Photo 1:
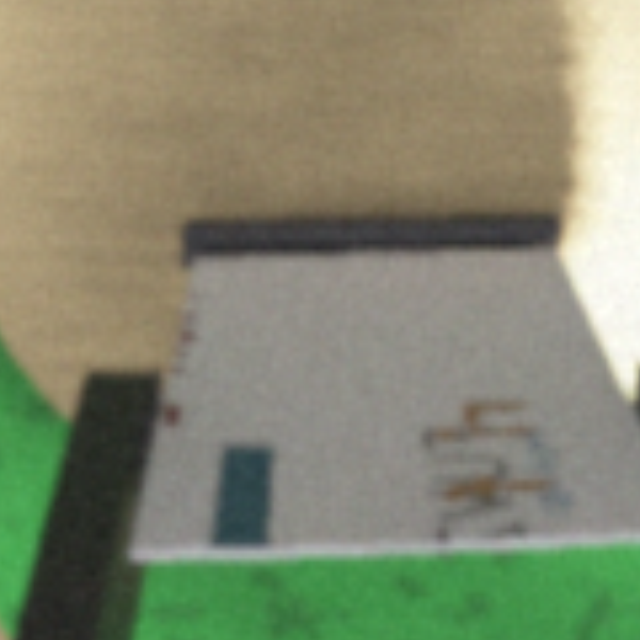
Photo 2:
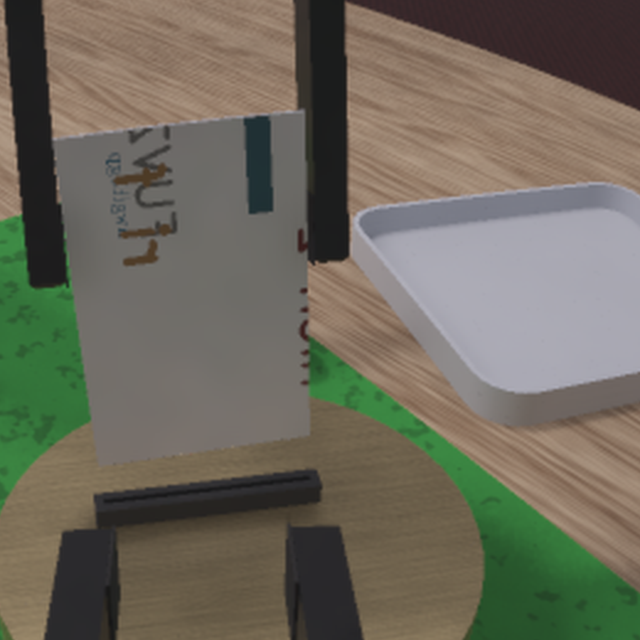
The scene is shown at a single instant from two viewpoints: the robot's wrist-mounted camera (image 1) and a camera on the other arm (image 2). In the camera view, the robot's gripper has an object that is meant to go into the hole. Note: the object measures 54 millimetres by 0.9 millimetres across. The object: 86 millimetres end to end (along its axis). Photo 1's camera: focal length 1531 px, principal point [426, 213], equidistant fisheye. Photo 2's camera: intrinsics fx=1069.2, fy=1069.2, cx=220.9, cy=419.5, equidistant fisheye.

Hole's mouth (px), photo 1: [371, 247]
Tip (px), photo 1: [378, 256]
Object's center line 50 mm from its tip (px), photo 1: [394, 395]
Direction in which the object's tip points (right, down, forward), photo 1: [-0.07, -0.30, 0.95]
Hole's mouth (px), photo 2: [208, 489]
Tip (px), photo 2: [204, 450]
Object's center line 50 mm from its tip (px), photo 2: [191, 273]
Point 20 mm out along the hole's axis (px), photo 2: [207, 430]
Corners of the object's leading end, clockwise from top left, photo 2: [103, 464], [303, 435], [304, 437], [103, 466]
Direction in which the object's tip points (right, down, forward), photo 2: [0.05, 0.82, 0.57]
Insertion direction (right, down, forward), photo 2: [0.00, 0.78, 0.63]
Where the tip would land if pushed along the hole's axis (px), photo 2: [205, 496]
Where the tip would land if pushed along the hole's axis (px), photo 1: [379, 231]
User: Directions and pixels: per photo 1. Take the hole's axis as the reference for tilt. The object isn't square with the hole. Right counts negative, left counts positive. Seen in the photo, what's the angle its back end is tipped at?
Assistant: -3°
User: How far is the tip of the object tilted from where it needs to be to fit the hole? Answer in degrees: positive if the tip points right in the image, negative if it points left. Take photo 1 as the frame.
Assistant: -3°
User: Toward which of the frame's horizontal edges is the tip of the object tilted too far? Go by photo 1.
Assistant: Toward the top edge
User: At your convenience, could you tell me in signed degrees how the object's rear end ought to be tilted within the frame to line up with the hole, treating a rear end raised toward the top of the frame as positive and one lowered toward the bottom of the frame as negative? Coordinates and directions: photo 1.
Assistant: +4°
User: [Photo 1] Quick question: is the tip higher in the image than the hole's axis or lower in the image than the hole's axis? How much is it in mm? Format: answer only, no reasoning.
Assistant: Higher, 2.7 mm
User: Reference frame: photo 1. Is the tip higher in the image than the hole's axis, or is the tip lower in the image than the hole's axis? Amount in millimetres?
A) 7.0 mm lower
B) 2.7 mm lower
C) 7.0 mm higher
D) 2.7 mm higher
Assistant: D
